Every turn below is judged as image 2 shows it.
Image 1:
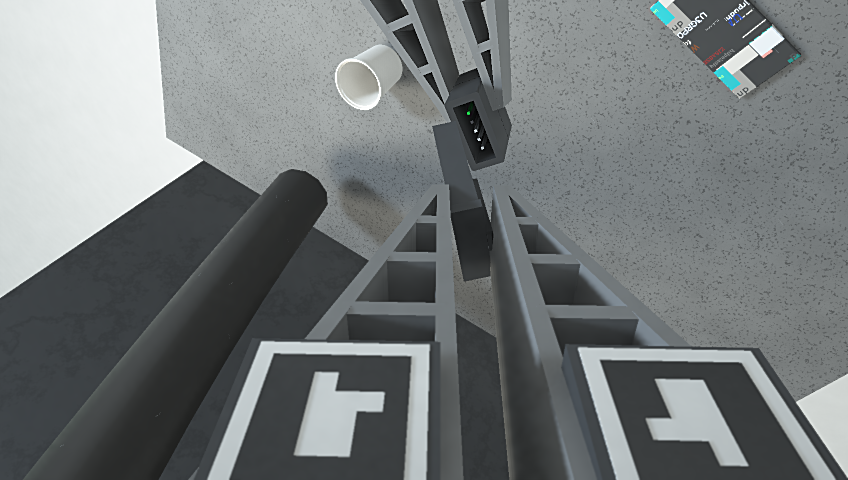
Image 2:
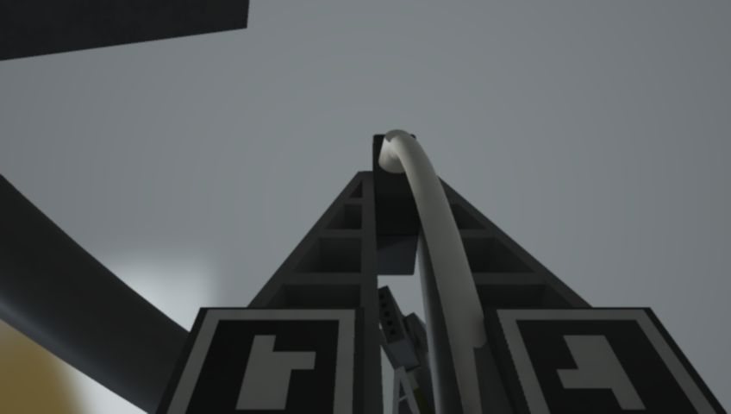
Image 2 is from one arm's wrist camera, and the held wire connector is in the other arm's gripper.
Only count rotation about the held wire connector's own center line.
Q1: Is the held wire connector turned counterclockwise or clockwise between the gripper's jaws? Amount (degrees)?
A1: 11° clockwise
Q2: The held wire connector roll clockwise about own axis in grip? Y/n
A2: Yes
